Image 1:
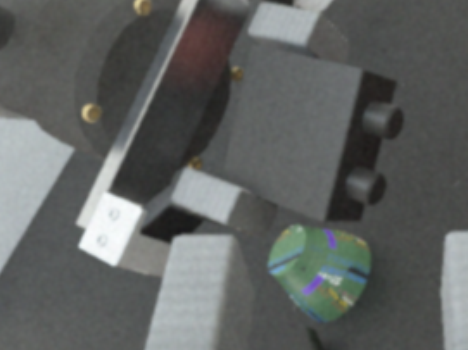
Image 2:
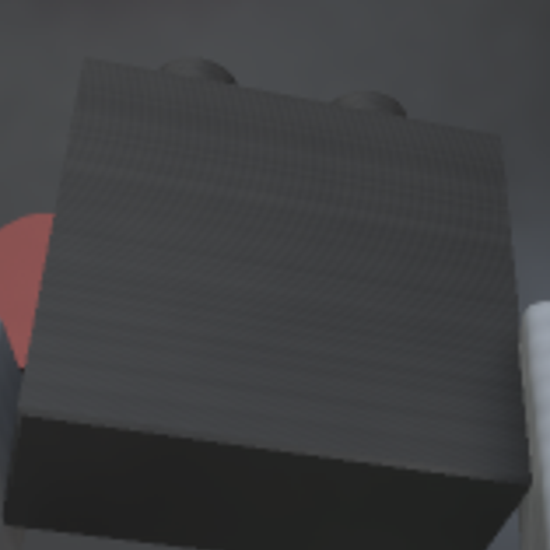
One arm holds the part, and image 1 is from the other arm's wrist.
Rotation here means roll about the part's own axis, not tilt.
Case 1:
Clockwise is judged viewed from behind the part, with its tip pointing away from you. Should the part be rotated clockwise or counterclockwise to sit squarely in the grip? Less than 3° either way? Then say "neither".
Counterclockwise

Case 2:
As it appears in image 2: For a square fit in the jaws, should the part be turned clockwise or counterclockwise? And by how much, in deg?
Counterclockwise, 16°

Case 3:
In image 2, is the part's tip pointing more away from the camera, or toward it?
Away

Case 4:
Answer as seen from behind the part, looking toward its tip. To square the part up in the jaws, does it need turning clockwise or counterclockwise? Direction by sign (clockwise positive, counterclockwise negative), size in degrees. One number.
-16

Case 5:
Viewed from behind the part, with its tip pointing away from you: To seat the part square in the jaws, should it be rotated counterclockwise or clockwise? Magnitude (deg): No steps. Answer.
Counterclockwise, 16°
